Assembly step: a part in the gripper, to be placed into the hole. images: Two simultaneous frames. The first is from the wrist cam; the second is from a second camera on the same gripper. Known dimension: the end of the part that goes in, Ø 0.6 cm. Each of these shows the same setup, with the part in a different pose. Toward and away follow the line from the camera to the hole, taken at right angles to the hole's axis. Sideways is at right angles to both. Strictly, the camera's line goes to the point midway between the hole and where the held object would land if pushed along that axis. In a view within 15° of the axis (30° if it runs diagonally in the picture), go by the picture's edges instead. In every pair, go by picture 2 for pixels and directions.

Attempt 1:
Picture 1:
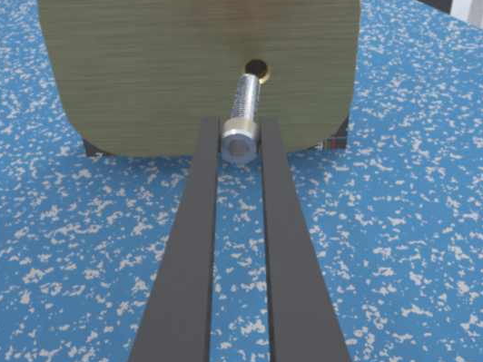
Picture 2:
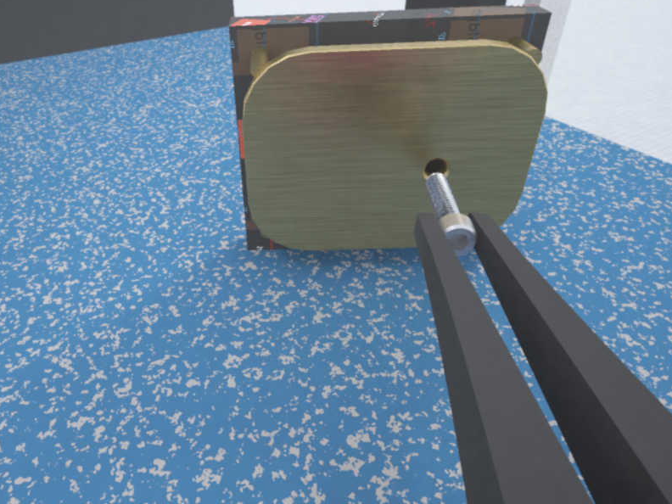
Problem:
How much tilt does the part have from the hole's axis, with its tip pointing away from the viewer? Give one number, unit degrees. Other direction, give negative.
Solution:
3.8
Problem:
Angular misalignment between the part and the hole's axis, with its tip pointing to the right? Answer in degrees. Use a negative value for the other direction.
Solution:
4.0
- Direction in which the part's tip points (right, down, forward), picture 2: [0.10, -0.57, 0.82]

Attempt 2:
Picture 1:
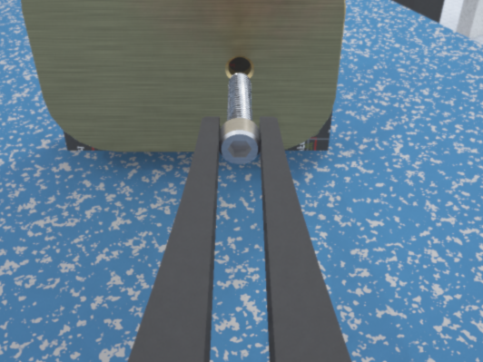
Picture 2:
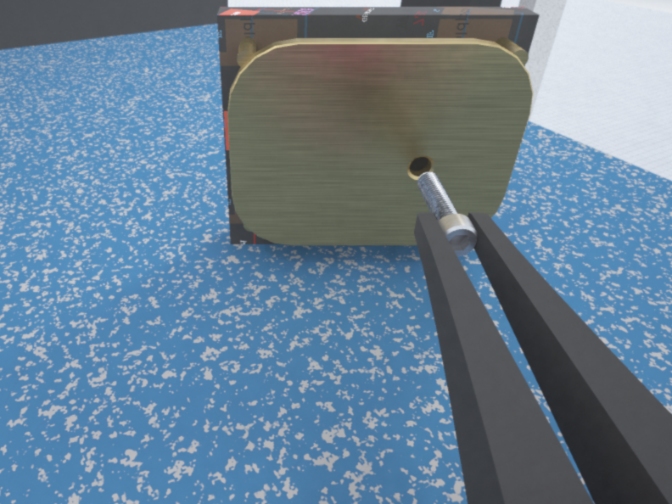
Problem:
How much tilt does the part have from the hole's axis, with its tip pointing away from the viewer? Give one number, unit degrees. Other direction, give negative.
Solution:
0.0
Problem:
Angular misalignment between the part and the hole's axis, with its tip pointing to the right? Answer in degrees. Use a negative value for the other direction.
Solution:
0.0
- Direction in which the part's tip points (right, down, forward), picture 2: [0.00, -0.58, 0.81]

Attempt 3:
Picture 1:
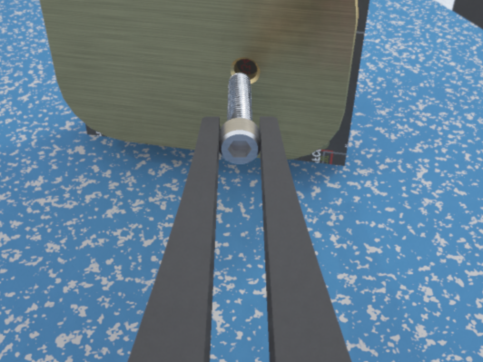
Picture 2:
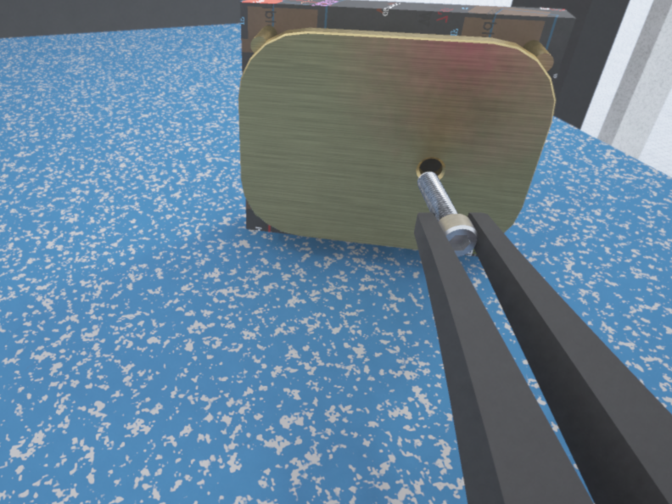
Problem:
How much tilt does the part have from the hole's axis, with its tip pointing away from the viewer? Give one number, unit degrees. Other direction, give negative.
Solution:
-3.1
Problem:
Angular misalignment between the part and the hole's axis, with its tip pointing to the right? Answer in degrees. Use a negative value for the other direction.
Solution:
-10.7
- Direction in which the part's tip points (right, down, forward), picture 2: [0.00, -0.58, 0.81]

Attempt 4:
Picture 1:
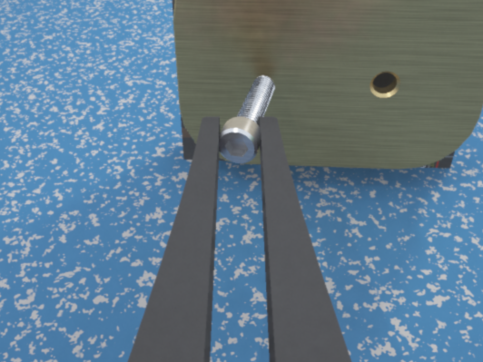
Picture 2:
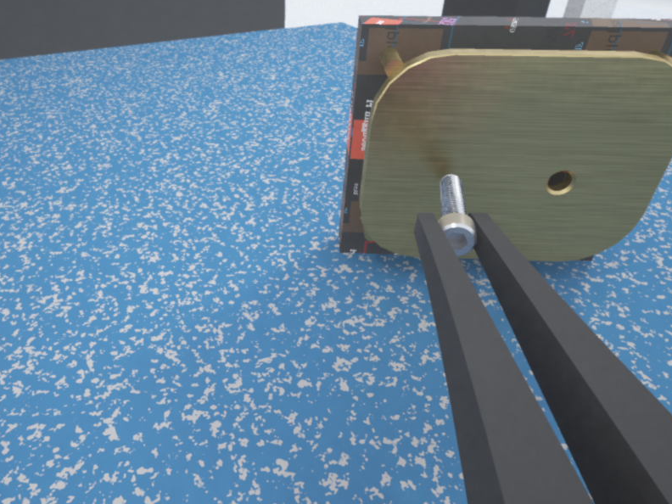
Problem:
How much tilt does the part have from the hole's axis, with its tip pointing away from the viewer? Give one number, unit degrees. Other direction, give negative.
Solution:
7.8
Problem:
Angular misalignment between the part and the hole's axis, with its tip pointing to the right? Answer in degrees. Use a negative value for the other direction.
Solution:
7.4
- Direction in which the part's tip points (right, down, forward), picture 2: [0.24, -0.54, 0.80]
